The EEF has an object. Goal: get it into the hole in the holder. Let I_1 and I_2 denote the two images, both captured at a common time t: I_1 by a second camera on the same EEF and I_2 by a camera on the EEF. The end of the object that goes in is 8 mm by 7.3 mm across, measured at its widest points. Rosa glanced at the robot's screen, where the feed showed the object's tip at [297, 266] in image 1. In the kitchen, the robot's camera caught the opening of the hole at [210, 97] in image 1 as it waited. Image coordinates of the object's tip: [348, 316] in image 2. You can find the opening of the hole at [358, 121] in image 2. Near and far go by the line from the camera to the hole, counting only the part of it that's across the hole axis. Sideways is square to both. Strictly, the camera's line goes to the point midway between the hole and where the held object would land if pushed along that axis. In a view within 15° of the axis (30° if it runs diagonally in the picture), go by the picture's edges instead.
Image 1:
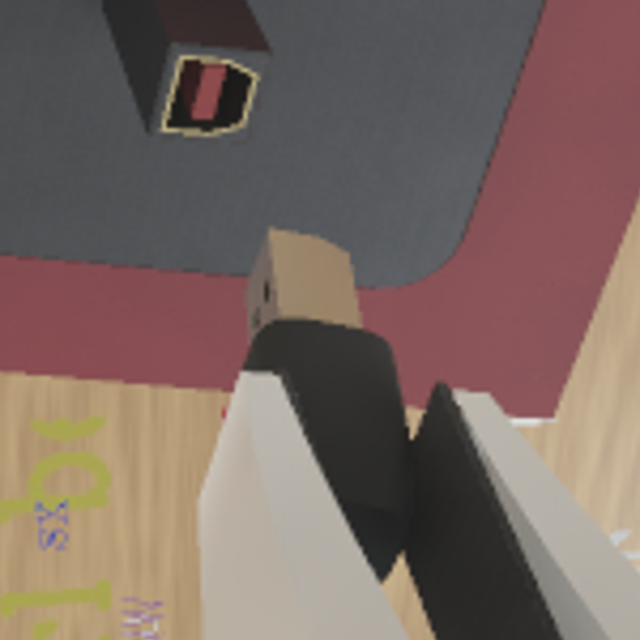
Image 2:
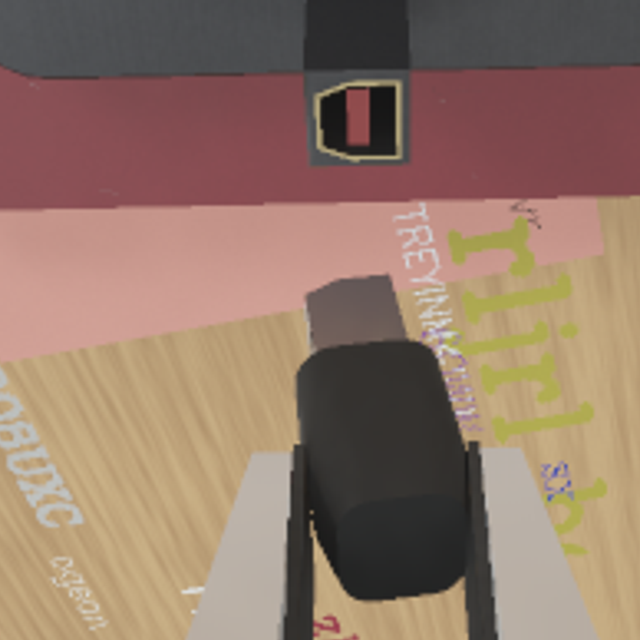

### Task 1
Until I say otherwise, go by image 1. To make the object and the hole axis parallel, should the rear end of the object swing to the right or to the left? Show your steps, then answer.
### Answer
Tip at [297, 266]
20 mm back along its center line: [323, 445]
If it were straight, that would be at [367, 426]
The difference has a component of 47.5 px to the left
At about 13.0 px/mm, that's 47.5 / 13.0 = 3.7 mm
Its rear end leans asin(3.7 / 20) = 11° that way, so its tip points to the right
So: right

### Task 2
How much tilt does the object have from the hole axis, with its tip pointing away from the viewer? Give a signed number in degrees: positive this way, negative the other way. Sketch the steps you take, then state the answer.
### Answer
If it were straight, the object would be seen about 41° from end-on
It's seen about 44° from end-on
Its rear end leans 44 - 41 = 3° away from the viewer, so its tip points toward the viewer
So: -3

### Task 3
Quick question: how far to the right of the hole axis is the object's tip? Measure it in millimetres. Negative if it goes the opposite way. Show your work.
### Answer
Tip at [297, 266], hole at [210, 97]
Gap along the axis ≈ 28.4 mm
Pushed straight in, it lands at [221, 91]
Its miss has a component of 12.4 px to the right
Scale that way ≈ 10.05 px/mm
Offset = 12.4 / 10.05 = 1.2 mm
So: +1.2
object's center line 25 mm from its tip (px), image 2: [393, 508]
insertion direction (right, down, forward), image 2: [-0.01, -0.68, 0.73]
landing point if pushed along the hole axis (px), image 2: [349, 128]

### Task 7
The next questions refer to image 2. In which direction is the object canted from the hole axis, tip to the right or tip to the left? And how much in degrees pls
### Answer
left, 8°

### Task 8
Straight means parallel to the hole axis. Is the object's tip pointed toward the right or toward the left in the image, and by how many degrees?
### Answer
Toward the left, 8°

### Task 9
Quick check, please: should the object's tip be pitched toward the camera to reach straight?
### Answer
Yes

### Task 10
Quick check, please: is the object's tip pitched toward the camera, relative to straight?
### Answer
No
